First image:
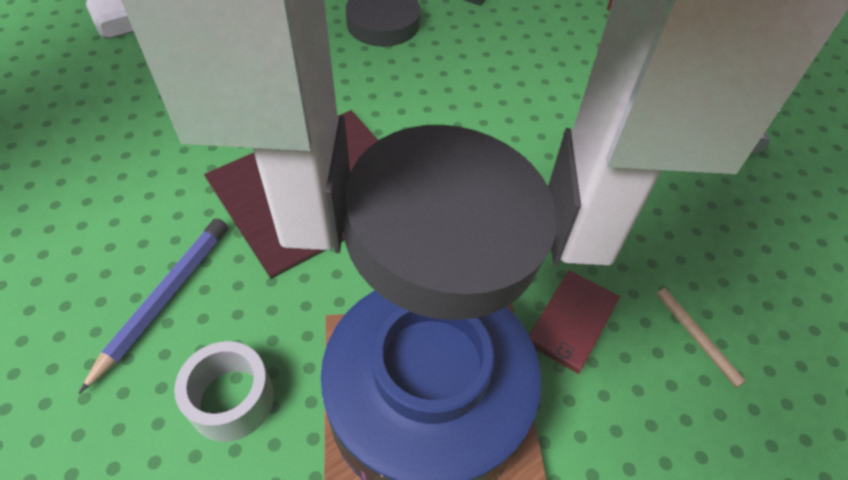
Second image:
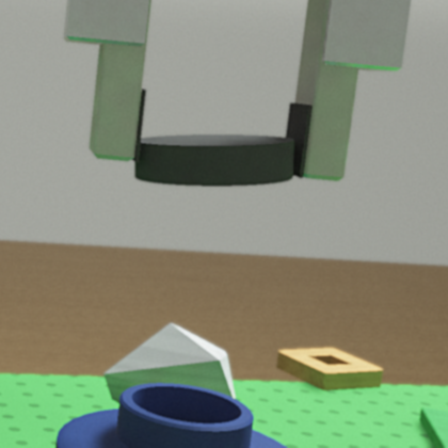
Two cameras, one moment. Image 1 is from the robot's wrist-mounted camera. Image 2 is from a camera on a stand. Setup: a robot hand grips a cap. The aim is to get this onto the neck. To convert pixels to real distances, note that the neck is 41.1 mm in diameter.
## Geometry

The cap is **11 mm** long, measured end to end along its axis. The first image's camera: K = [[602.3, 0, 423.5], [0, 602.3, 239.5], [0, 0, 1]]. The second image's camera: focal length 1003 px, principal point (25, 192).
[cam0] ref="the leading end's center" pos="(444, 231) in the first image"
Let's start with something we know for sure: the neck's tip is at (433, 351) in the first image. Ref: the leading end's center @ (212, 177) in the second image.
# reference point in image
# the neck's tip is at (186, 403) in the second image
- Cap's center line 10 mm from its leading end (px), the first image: (451, 204)
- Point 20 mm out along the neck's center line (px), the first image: (435, 322)
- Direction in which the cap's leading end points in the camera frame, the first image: [-0.14, 0.57, 0.81]
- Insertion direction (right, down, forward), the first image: [-0.03, 0.58, 0.81]
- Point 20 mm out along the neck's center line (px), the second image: (193, 340)
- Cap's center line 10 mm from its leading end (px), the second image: (212, 144)
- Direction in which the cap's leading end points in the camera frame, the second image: [0.02, 0.99, 0.12]
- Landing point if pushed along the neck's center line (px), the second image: (186, 401)
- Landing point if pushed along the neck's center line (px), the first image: (431, 357)
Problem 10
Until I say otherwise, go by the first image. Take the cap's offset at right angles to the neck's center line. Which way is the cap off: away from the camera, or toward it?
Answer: toward
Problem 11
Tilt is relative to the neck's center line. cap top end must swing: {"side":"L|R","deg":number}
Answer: {"side":"L","deg":6}
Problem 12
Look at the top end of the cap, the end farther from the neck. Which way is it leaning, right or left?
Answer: Right
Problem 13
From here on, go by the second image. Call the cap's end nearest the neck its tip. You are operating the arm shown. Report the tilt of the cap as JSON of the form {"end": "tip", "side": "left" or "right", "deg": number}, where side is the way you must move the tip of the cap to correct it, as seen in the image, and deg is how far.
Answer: {"end": "tip", "side": "left", "deg": 6}
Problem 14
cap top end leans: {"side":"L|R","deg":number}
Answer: {"side":"L","deg":6}
